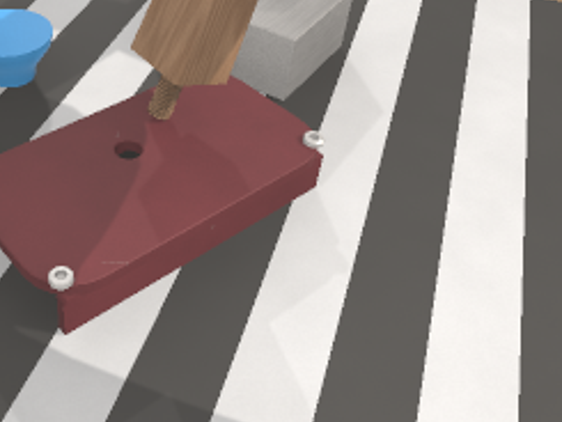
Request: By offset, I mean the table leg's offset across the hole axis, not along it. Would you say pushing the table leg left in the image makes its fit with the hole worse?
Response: No

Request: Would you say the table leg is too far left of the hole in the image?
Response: No

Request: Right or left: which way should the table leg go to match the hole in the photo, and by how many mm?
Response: Left, 9 mm

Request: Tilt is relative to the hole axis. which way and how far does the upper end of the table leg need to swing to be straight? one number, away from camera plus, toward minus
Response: -11°

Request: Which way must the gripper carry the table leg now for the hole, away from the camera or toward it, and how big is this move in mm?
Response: Toward the camera, 17 mm.

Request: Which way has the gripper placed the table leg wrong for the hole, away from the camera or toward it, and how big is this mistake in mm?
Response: Away from the camera, 17 mm.

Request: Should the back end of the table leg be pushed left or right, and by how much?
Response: Left, 18°

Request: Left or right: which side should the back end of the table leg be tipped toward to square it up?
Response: Left
